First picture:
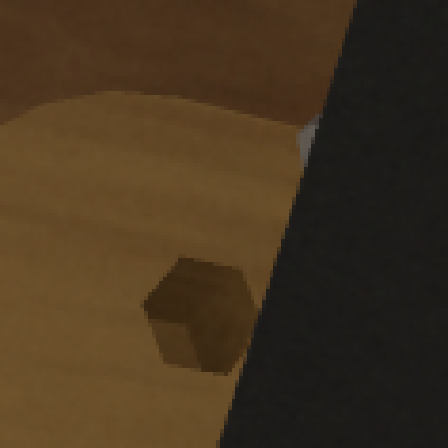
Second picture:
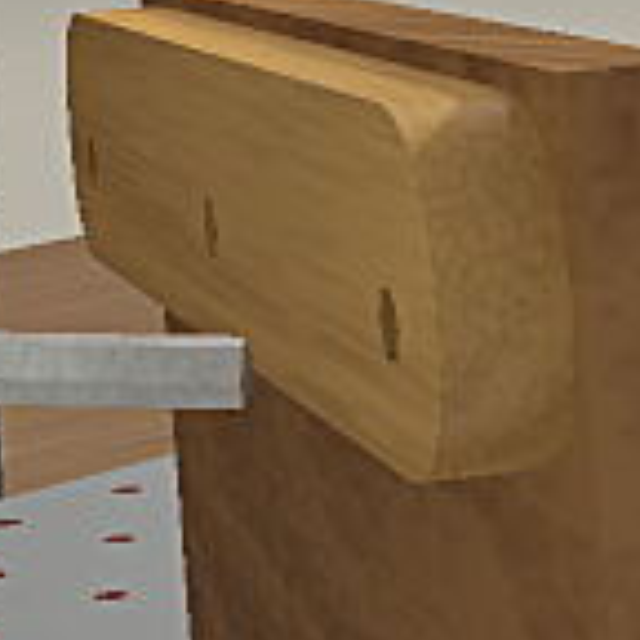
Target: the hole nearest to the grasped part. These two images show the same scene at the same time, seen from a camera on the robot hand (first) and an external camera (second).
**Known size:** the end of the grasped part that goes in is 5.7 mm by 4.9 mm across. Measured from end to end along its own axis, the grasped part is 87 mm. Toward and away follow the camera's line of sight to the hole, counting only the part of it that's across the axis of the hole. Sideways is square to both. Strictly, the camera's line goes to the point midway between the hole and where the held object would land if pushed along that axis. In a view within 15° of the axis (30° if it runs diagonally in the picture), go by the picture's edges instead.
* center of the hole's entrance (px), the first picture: (204, 315)
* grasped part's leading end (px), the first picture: (334, 163)
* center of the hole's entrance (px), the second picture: (388, 324)
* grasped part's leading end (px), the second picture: (248, 373)
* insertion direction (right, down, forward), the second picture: [0.98, -0.06, 0.18]
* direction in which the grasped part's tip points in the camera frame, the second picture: [0.99, -0.01, -0.13]
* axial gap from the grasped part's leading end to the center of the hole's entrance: 11 mm
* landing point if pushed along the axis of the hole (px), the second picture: (388, 358)
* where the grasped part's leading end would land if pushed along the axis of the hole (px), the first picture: (232, 266)
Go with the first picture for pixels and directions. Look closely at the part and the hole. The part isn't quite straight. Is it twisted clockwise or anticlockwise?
clockwise
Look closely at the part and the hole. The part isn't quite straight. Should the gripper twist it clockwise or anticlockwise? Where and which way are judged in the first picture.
anticlockwise
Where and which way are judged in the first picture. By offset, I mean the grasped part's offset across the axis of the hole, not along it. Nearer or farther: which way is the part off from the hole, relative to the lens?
Farther
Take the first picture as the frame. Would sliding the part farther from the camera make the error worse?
Yes
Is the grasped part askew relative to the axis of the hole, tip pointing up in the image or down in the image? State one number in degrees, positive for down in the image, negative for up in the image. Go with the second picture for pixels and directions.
7
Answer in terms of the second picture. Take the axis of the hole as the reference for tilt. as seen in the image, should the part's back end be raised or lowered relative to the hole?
it should be lowered.
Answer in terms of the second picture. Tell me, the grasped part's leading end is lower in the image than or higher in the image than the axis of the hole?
lower
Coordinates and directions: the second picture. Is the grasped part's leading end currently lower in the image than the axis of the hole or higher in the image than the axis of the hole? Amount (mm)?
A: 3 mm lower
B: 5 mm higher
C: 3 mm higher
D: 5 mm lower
A
